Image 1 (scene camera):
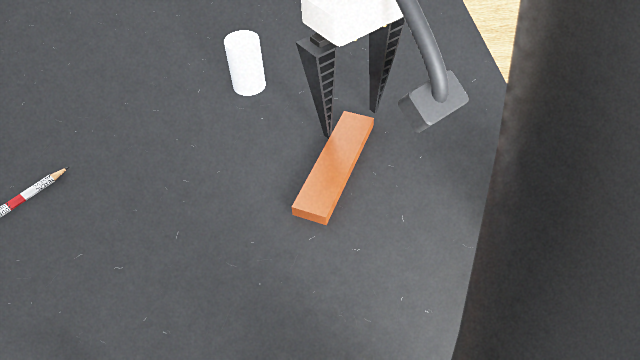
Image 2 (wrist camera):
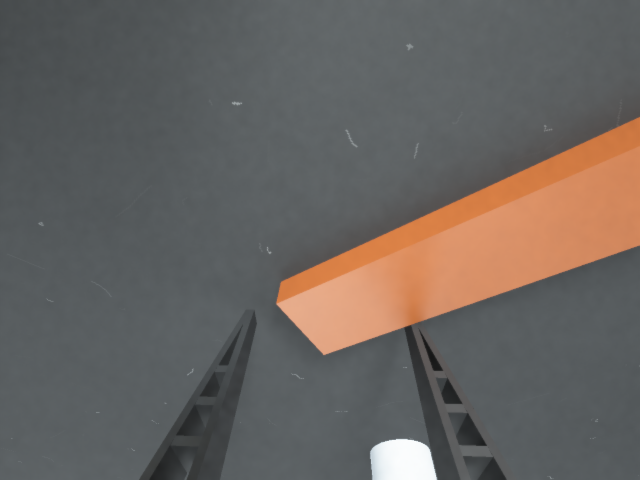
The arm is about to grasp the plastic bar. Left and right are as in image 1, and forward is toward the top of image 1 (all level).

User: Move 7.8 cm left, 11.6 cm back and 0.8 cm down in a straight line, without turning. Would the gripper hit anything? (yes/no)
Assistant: yes
